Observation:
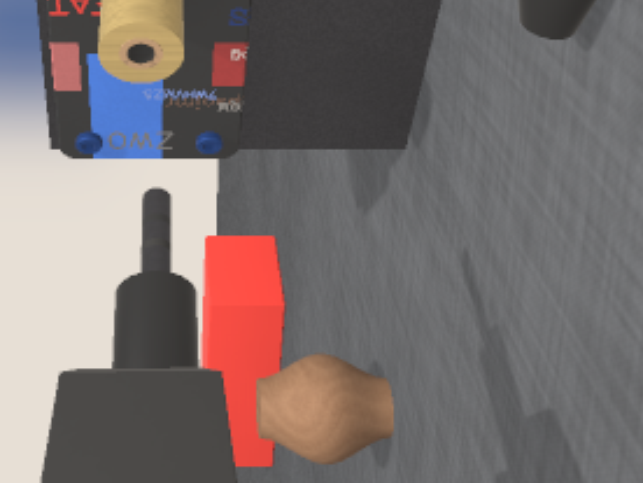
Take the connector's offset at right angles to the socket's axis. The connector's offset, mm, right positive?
2.3 mm
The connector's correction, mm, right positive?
-2.3 mm
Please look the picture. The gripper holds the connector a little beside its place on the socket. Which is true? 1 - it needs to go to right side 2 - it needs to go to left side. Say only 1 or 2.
2
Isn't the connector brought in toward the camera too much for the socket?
Yes
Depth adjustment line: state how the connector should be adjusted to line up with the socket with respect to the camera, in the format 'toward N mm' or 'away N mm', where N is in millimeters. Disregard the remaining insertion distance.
away 1.0 mm
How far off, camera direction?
1.0 mm too close to the camera.
